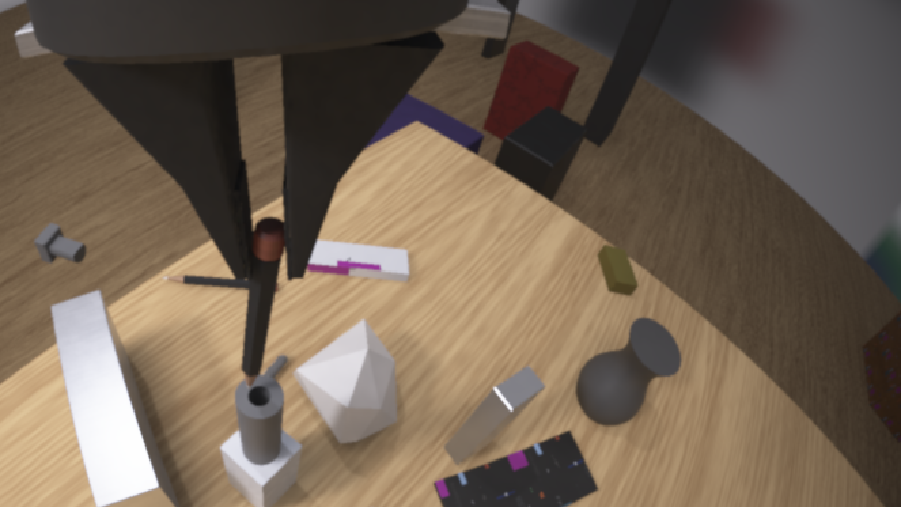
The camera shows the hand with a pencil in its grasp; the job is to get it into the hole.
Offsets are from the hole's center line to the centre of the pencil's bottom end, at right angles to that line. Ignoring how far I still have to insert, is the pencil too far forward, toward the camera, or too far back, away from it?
It's too far back.

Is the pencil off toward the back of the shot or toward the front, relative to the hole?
Toward the back

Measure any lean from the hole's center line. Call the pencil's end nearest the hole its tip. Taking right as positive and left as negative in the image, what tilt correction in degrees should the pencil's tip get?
5°

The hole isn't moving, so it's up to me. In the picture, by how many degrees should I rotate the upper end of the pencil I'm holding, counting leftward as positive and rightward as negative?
5°

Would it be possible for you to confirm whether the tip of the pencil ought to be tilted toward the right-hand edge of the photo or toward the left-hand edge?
It ought to be tilted toward the right-hand edge.

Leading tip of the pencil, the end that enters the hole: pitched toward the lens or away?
Away

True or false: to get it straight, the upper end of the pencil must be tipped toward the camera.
False

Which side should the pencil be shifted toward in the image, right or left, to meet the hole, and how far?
Right, 4.0 mm
